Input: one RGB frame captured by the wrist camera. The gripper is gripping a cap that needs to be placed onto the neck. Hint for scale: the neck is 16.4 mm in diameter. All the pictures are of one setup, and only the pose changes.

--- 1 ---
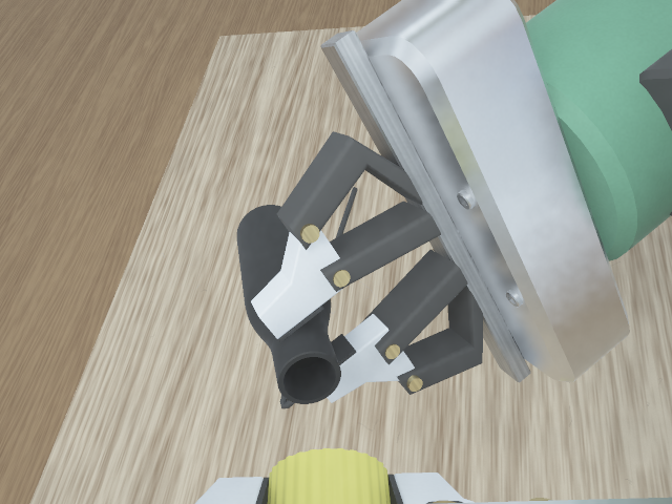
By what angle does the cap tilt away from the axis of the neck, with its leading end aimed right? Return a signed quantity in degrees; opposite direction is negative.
14
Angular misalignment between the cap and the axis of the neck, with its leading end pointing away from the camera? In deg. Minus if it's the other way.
-15
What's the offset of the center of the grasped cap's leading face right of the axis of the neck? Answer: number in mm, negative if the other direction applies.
-2
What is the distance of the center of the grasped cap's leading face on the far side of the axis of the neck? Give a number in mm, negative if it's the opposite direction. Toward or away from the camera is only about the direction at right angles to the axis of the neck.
-1
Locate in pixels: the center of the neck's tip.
(309, 379)
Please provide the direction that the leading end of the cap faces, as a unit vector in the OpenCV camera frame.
[-0.03, -0.66, 0.75]

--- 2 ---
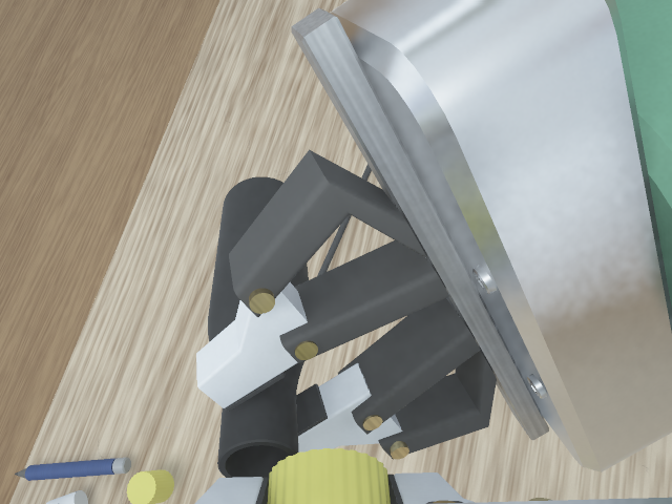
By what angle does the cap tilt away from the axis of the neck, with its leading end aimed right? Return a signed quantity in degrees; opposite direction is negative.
5
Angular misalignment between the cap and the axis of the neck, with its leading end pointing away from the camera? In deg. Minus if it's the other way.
-5
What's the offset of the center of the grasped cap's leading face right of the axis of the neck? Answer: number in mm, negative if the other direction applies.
14
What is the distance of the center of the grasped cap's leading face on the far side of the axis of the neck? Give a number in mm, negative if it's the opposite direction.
-1
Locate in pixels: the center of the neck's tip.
(258, 464)
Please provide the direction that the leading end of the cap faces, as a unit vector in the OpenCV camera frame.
[-0.03, -0.66, 0.75]

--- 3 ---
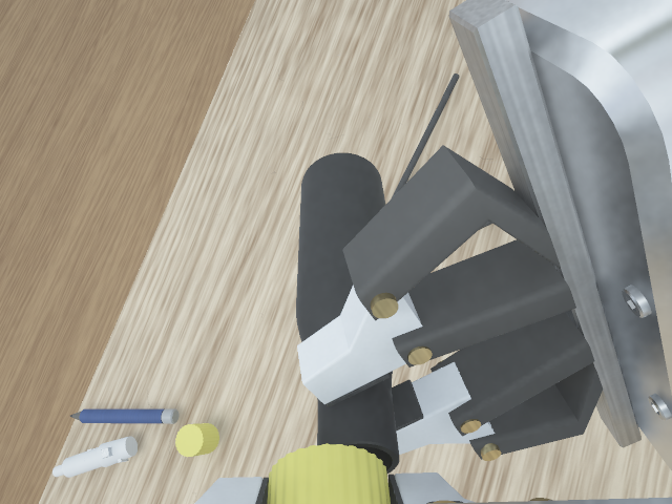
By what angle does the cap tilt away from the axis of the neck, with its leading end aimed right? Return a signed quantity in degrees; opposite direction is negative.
-1
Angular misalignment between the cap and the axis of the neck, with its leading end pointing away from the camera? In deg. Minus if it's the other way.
4
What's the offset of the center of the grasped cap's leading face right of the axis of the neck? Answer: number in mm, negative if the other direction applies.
-6
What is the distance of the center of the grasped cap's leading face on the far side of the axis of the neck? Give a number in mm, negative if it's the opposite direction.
1
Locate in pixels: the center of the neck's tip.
(358, 463)
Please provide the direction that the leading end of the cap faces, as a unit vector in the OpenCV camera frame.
[-0.04, -0.60, 0.80]

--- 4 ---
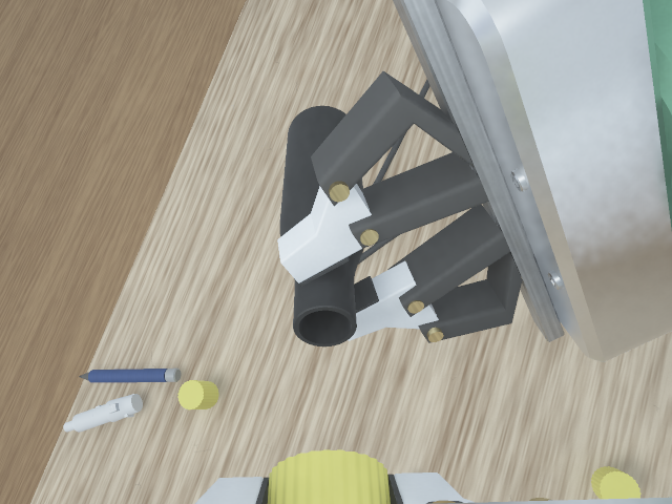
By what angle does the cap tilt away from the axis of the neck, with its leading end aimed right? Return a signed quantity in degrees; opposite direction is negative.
0
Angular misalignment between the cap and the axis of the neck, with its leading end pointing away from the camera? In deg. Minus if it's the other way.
-1
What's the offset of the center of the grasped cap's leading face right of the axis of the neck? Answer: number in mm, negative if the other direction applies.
0
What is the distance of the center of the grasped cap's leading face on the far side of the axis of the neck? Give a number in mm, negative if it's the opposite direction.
-2
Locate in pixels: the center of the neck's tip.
(324, 327)
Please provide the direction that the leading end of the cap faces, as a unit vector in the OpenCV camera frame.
[-0.03, -0.68, 0.73]

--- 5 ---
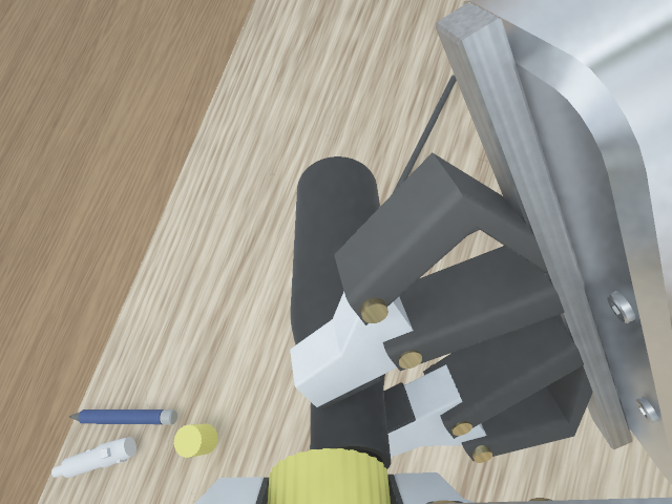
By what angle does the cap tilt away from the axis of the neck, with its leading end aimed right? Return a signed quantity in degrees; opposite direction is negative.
0
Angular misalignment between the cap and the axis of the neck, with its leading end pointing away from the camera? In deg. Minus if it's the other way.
0
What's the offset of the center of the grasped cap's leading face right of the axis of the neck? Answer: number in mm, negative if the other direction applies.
-4
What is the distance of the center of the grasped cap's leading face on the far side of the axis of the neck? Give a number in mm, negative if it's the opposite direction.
-1
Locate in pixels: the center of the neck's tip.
(350, 465)
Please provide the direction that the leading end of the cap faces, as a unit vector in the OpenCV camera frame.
[-0.03, -0.66, 0.75]

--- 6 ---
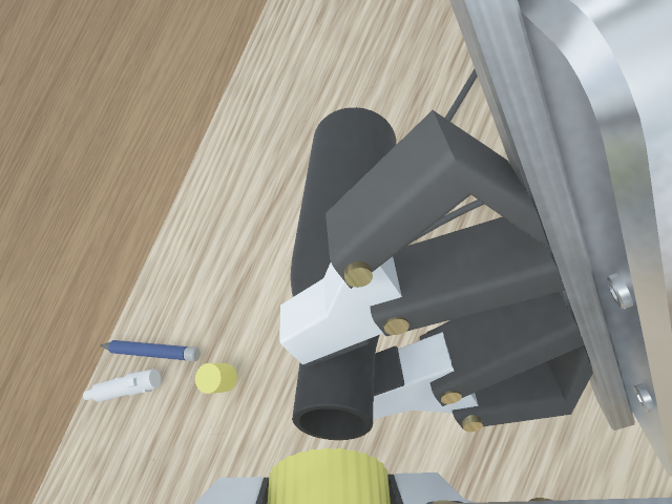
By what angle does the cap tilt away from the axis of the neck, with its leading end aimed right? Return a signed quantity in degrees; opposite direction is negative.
-5
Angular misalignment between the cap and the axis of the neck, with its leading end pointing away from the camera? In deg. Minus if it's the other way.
6
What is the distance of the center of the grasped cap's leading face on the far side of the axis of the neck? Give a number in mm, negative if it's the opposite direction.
4
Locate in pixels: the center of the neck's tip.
(332, 424)
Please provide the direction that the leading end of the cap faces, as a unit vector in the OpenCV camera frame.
[-0.03, -0.66, 0.75]

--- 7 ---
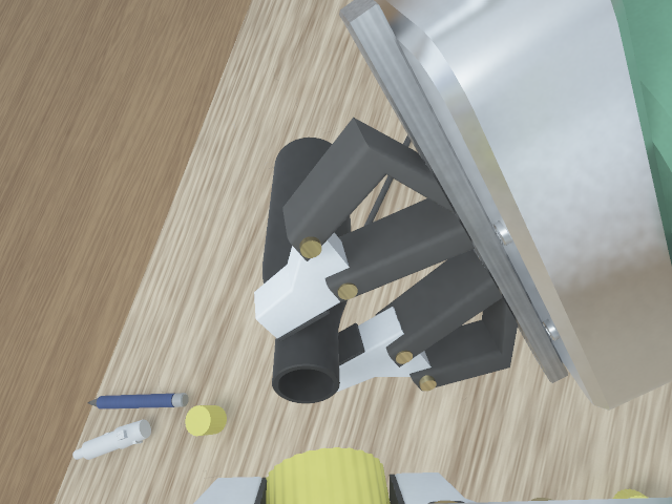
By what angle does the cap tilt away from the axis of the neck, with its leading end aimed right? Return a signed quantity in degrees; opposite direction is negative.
-5
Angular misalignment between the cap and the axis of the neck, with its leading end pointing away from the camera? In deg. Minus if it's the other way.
0
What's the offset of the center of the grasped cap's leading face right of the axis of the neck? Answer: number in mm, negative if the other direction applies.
4
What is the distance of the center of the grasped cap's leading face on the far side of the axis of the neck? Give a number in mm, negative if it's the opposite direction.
-6
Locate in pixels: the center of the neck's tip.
(305, 385)
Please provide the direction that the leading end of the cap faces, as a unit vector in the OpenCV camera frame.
[-0.11, -0.65, 0.75]
